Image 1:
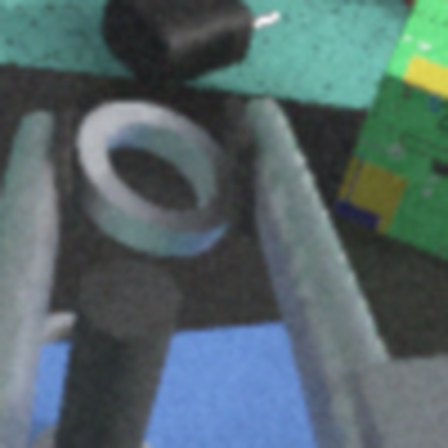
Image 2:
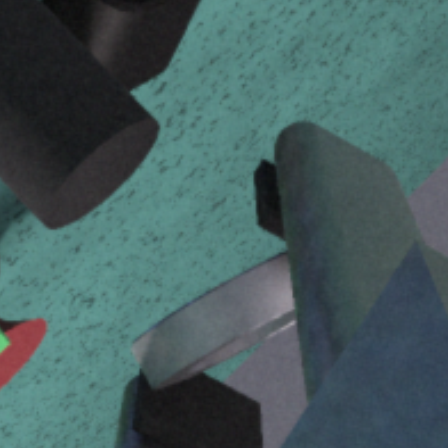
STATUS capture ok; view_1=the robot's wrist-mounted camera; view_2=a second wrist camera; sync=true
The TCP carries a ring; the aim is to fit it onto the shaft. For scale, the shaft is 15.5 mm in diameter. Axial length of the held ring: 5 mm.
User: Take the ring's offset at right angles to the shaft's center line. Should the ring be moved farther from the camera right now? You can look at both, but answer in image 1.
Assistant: No

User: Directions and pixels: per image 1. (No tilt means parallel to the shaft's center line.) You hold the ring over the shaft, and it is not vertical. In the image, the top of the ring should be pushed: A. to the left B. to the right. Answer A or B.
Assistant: A

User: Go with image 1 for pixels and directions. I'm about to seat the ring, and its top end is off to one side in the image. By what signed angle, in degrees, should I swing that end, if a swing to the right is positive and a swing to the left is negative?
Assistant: -15.2°

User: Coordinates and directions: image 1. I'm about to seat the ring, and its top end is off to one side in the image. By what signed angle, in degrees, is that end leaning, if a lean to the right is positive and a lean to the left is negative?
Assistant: 15.2°
